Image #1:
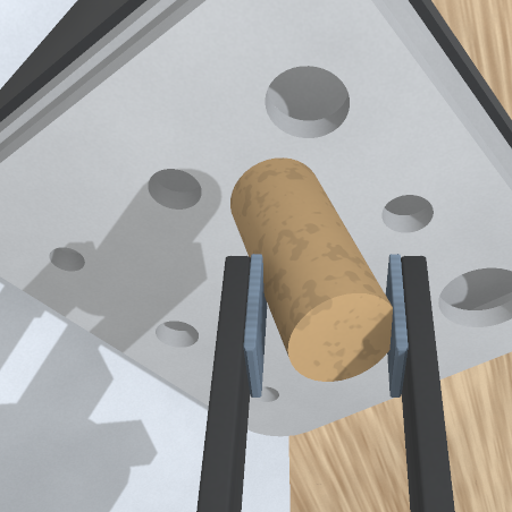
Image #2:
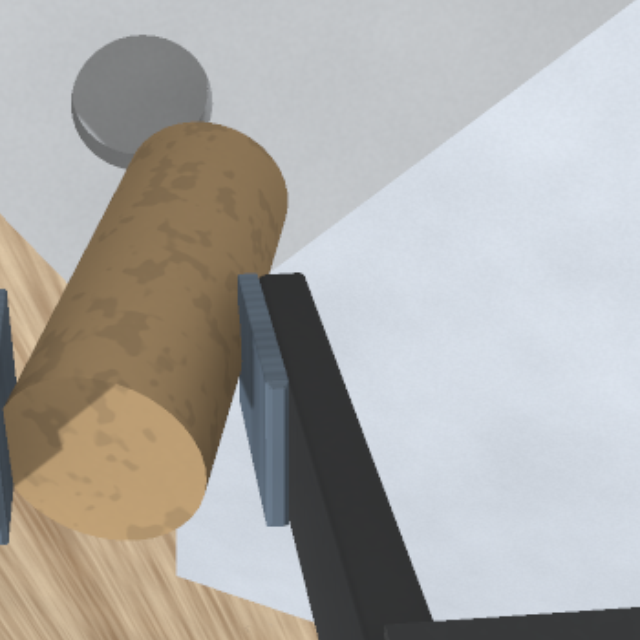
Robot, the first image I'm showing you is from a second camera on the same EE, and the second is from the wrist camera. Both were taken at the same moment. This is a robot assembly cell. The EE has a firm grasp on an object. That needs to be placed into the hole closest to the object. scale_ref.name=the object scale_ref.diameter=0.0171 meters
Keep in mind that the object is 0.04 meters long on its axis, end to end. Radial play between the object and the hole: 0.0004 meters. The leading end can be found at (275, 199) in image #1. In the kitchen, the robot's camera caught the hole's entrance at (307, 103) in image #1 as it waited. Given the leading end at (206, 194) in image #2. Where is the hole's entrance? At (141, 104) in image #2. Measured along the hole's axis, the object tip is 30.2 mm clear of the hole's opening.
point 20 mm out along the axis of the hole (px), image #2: (149, 159)
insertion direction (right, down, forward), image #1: [0.00, -0.78, 0.62]
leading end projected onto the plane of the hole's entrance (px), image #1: (281, 102)
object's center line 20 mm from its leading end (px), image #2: (160, 309)
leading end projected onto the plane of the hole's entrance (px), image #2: (184, 105)
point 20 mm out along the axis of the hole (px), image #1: (305, 165)
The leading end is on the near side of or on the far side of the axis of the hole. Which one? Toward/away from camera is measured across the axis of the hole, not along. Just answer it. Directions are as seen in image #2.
far side
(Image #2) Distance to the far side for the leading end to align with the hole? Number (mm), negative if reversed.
-1.1
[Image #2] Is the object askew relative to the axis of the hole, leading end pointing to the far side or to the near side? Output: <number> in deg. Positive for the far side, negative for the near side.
-7
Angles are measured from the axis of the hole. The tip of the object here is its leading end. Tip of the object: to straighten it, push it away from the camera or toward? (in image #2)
Away
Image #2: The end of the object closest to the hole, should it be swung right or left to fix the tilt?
It should be swung left.
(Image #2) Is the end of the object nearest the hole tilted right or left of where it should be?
right
